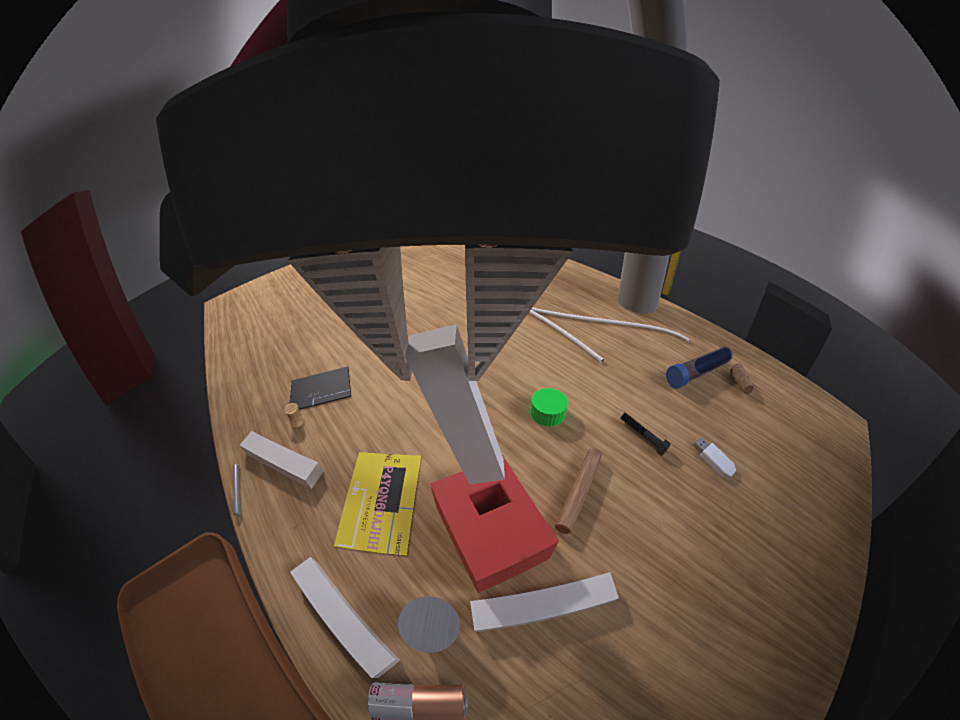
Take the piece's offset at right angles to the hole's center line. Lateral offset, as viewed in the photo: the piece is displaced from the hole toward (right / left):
Left
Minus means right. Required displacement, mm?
-1.9 mm
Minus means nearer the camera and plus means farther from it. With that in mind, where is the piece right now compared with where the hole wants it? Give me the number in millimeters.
-1.2 mm
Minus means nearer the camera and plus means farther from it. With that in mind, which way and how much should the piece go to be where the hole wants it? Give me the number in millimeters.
+1.2 mm
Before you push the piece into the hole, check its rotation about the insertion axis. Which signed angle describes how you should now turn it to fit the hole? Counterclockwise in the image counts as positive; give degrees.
+25°
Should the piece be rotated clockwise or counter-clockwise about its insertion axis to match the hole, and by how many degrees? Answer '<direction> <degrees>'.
counter-clockwise 25
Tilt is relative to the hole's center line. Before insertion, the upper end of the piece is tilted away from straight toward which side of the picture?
Left
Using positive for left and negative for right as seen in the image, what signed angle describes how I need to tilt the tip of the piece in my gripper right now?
13°
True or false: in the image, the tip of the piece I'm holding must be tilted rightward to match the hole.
False
